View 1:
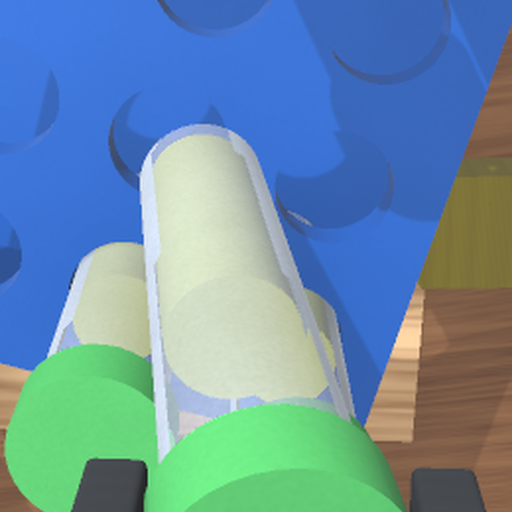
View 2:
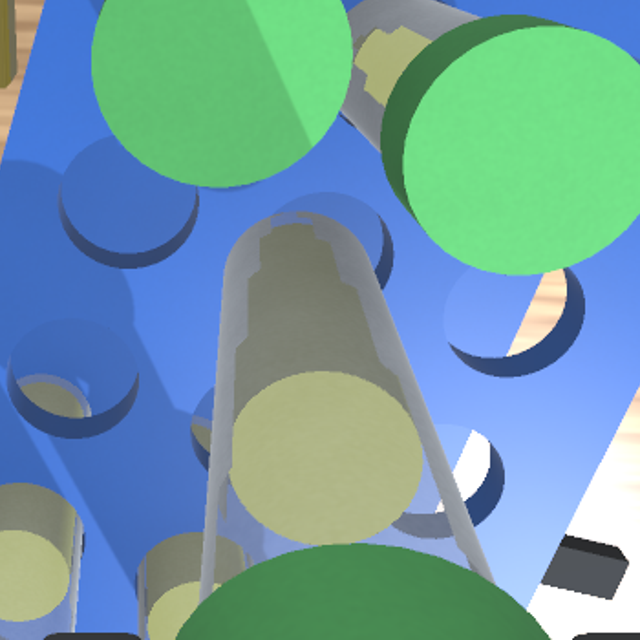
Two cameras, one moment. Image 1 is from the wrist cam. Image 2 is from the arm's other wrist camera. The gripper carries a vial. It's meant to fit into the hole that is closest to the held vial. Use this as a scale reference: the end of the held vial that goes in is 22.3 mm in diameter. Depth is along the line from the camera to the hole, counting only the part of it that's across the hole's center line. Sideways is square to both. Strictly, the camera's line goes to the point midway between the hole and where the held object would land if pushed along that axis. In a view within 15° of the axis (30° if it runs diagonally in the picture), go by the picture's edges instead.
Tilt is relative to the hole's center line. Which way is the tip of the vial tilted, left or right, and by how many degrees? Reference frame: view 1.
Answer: Left, 6.6 degrees
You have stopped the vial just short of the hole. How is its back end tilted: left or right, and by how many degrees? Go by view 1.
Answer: Right, 6.6°
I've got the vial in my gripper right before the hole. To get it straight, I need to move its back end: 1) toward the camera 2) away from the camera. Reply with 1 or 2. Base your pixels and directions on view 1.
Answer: 1
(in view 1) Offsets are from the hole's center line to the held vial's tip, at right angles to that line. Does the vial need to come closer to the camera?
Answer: Yes.
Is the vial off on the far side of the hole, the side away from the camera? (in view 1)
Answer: Yes
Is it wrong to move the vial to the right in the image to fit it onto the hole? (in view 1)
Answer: Yes
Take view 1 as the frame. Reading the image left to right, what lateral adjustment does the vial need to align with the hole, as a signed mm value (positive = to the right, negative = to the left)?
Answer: -7.1 mm
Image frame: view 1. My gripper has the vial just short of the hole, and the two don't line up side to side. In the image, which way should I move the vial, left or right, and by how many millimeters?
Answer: Left, 7.1 mm
